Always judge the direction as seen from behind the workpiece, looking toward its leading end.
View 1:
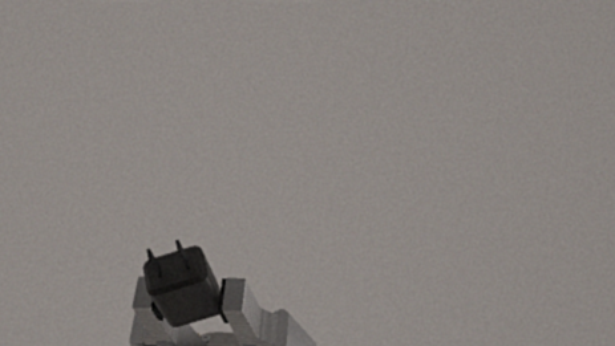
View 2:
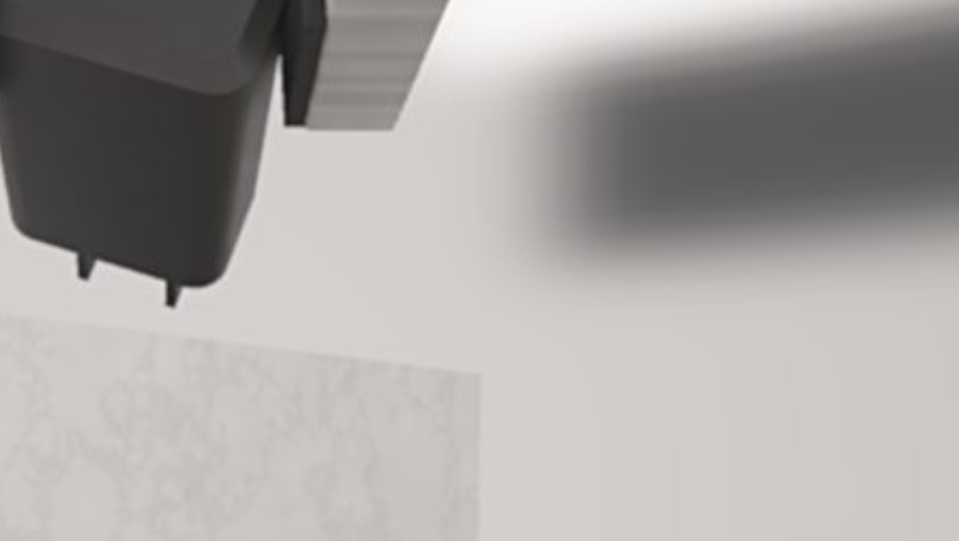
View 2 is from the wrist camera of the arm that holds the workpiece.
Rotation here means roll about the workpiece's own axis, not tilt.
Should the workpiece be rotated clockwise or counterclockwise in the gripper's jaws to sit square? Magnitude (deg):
counterclockwise, 20 deg
